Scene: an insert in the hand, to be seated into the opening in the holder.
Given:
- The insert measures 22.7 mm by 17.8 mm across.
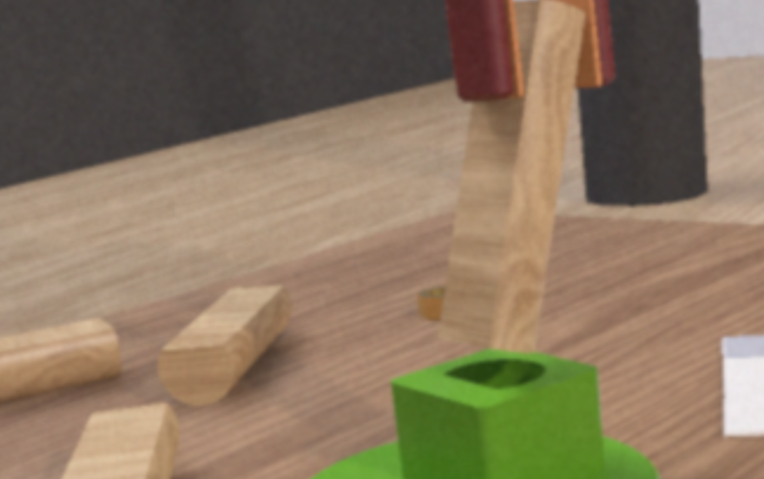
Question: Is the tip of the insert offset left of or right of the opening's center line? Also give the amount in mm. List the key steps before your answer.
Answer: Bottom at (484, 345), opening at (493, 374)
Gap along the axis ≈ 6.9 mm
Pushed straight in, it lands at (487, 374)
Its miss has a component of 5.7 px left
Scale that way ≈ 4.36 px/mm
Offset = 5.7 / 4.36 = 1.3 mm
Answer: Left, 1.3 mm
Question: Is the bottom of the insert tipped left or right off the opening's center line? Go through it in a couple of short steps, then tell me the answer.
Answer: Bottom at (484, 345)
50 mm back along its center line: (517, 125)
If it were straight, that would be at (463, 123)
The difference has a component of 54.7 px right
At about 4.52 px/mm, that's 54.7 / 4.52 = 12.1 mm
Its rear end leans asin(12.1 / 50) = 14° that way, so its bottom points left
Answer: Left
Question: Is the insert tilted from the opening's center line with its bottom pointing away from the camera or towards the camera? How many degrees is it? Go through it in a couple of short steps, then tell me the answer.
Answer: If it were straight, the insert would be seen about 75° from end-on
It's seen about 88° from end-on
Its rear end leans 88 - 75 = 13° away from the camera, so its bottom points towards the camera
Answer: Towards, 13°
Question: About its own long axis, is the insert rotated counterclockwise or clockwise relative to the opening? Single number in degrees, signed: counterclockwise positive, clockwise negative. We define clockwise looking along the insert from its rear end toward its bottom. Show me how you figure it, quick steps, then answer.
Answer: Across its bottom, its midline runs from (454, 341) to (514, 348)
Matched to the opening, that would run from (454, 342) to (514, 348)
So it's rolled about 0°
Answer: 0
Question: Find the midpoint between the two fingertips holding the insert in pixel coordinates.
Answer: (538, 93)
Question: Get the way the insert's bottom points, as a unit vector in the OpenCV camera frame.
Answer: [-0.15, 0.99, 0.08]
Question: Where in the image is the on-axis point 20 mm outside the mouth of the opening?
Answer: (485, 289)
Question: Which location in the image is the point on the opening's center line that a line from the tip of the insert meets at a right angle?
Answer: (490, 344)
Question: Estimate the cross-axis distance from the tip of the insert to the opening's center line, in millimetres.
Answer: 1.3 mm
